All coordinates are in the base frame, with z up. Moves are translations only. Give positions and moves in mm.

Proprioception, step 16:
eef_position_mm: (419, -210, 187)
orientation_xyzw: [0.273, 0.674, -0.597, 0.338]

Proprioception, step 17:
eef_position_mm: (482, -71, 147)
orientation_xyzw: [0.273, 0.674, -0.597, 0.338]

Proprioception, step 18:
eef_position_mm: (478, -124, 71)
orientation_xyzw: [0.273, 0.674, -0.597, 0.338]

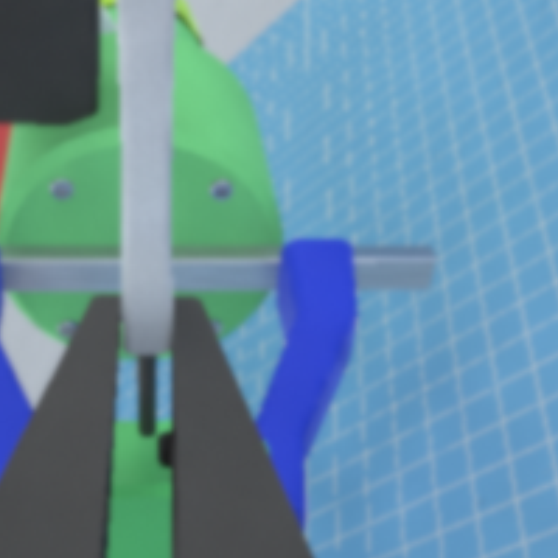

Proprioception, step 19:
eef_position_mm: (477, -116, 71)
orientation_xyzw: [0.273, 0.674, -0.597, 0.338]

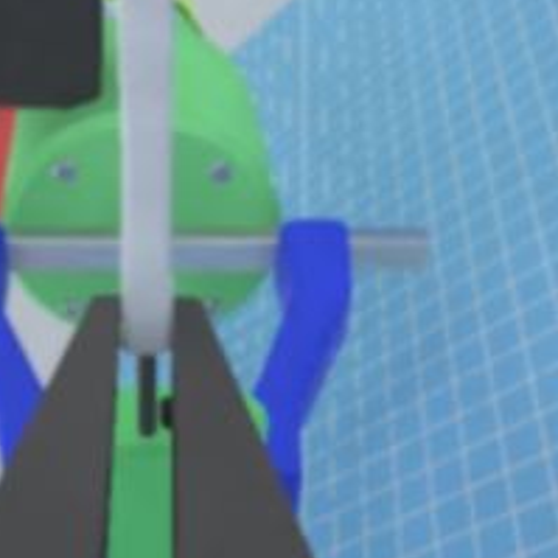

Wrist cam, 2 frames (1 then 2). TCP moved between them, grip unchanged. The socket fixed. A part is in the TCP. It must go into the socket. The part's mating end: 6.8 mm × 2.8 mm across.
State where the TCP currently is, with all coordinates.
(477, -116, 71)
